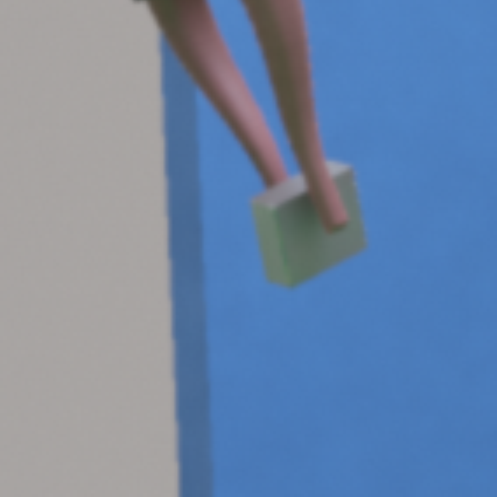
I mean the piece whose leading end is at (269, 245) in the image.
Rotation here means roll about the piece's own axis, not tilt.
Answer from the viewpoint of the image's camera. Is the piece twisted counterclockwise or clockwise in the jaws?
Clockwise
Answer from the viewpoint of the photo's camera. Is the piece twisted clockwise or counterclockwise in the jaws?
Clockwise
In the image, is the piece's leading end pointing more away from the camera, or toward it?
Toward
